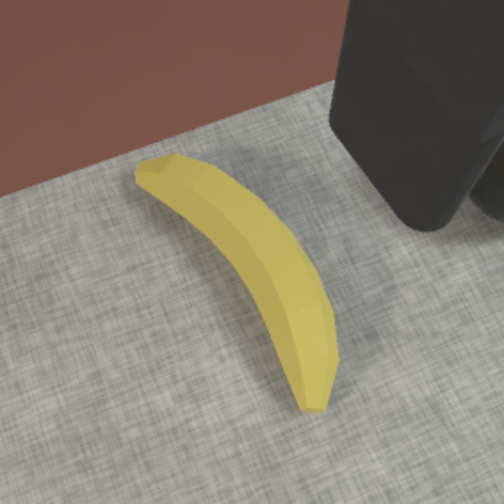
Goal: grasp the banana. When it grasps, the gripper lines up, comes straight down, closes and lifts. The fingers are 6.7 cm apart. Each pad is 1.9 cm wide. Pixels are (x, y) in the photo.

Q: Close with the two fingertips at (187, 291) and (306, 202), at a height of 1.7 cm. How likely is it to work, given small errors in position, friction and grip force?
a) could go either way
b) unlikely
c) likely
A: a
